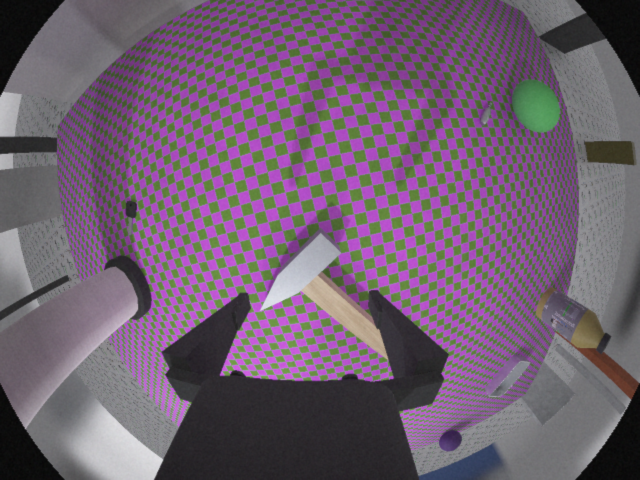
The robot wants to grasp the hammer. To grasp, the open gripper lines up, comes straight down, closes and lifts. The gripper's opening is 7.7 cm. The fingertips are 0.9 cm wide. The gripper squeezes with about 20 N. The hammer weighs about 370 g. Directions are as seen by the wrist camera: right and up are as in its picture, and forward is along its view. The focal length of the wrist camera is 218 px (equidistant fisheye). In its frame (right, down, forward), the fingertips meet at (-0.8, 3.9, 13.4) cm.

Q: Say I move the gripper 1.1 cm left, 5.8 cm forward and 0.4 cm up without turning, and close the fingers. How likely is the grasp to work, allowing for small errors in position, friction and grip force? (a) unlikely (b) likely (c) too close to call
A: c

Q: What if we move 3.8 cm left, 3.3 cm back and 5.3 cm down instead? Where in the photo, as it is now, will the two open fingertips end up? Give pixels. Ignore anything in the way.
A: (190, 383) and (307, 398)

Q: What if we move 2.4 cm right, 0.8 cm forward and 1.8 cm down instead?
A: (287, 323) and (396, 317)
